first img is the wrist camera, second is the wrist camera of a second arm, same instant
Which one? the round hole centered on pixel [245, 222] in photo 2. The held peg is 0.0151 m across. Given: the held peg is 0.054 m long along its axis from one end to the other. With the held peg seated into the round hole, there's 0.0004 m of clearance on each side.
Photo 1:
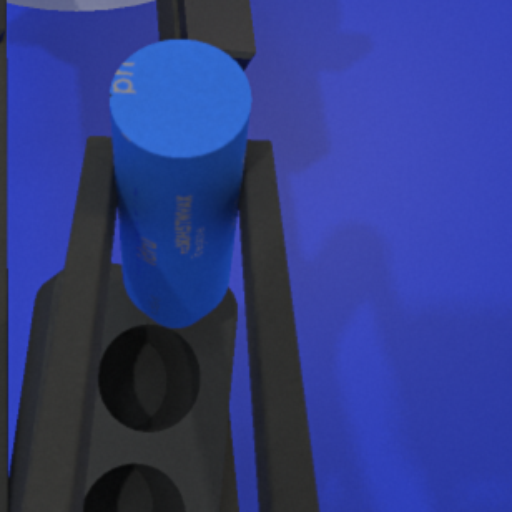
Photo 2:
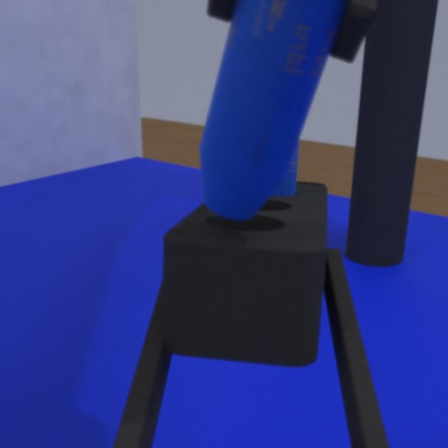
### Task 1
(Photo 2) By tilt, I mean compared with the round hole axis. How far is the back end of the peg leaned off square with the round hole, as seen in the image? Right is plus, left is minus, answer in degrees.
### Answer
13.1°
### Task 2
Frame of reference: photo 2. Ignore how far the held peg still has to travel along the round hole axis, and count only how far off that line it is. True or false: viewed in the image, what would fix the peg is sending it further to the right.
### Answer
True
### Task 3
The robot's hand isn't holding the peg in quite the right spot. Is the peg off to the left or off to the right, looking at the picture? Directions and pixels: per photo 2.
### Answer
It's off to the left.
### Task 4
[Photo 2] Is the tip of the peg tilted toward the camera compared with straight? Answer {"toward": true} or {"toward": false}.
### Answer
{"toward": false}
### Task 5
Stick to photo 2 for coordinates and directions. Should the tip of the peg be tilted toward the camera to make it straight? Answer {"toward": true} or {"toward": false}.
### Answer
{"toward": true}
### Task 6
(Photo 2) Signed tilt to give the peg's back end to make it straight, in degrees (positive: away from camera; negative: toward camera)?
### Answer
+18.4°
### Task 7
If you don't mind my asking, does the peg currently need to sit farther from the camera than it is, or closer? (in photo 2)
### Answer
farther
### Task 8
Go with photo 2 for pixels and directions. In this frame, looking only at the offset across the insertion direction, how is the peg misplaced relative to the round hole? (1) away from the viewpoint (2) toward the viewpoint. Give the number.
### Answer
2
